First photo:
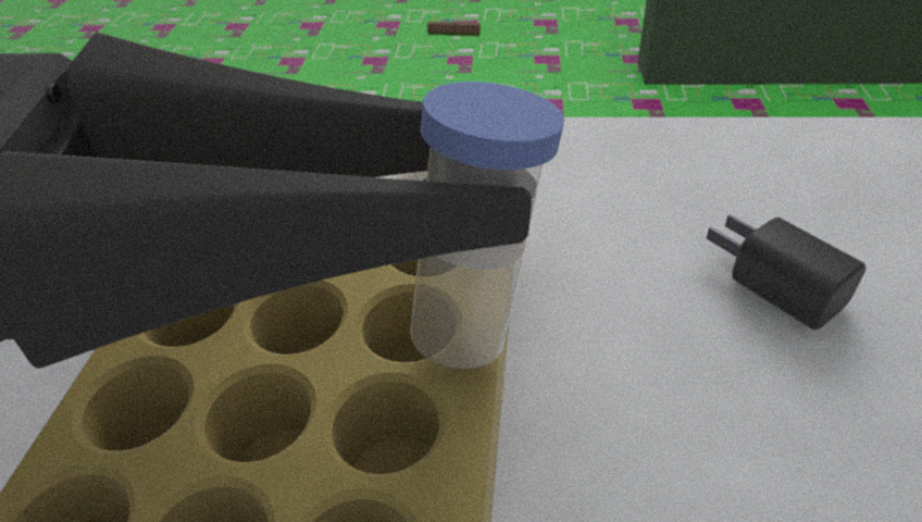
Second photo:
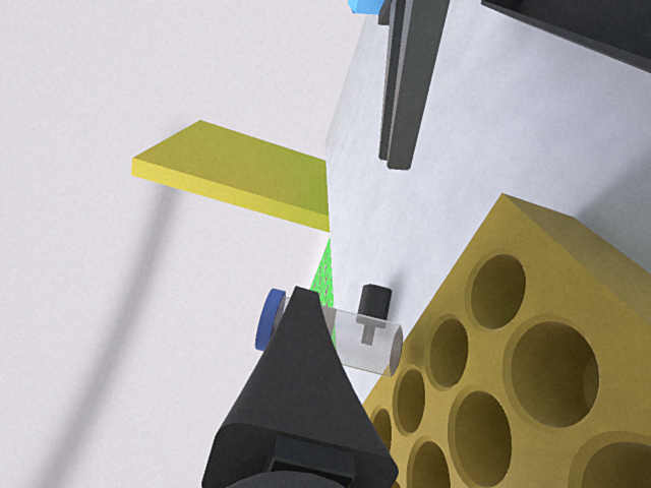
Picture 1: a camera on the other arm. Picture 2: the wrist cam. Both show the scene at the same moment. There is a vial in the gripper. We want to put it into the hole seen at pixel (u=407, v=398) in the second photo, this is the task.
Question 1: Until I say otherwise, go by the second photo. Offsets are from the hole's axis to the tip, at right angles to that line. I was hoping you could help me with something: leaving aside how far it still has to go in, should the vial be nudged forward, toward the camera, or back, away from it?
forward
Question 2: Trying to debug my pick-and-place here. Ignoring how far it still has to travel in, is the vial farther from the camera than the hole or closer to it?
Farther
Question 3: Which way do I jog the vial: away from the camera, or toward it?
toward
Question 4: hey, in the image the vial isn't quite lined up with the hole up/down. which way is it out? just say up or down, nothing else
up
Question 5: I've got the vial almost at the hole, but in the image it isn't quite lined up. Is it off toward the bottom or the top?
top
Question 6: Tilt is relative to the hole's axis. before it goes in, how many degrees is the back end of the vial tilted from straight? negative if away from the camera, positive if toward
-12°
